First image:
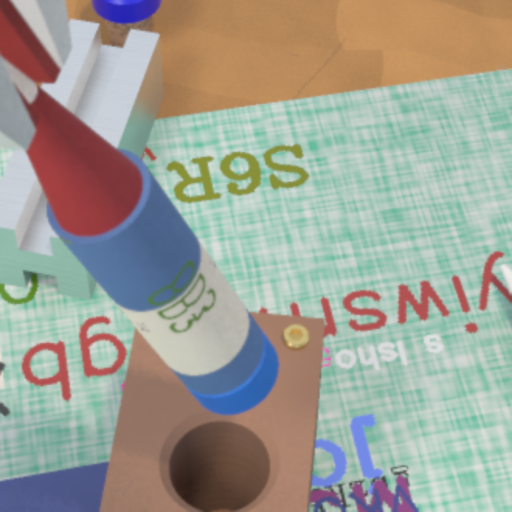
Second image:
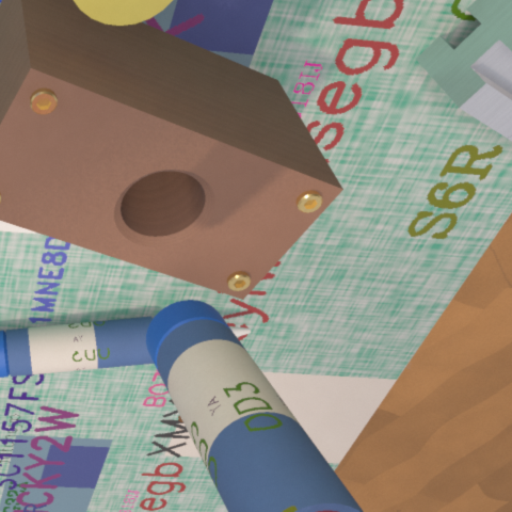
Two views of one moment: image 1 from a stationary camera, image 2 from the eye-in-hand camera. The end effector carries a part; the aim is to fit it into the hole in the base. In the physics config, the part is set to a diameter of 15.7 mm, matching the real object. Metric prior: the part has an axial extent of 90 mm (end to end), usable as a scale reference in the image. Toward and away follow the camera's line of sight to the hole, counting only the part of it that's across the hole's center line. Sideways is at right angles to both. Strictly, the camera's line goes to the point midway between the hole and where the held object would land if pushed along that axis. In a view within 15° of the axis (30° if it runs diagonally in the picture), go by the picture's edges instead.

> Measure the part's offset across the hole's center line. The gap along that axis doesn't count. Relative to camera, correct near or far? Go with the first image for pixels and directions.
Far
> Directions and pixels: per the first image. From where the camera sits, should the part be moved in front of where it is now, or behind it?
behind
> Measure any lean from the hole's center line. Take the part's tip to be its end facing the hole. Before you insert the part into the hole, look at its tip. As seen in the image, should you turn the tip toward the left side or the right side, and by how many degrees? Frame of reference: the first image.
The left side, 19 degrees
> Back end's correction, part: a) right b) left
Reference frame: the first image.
a
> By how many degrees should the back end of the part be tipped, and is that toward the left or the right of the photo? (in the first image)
19°, toward the right.
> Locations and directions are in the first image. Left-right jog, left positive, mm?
3 mm
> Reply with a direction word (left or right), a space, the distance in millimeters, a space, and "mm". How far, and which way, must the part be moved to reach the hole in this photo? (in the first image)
left 3 mm
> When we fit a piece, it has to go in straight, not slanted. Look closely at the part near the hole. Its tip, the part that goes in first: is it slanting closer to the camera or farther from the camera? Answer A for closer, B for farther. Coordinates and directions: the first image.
B
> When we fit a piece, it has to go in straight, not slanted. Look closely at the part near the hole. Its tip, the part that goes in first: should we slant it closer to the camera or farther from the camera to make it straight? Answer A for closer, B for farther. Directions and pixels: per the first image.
A
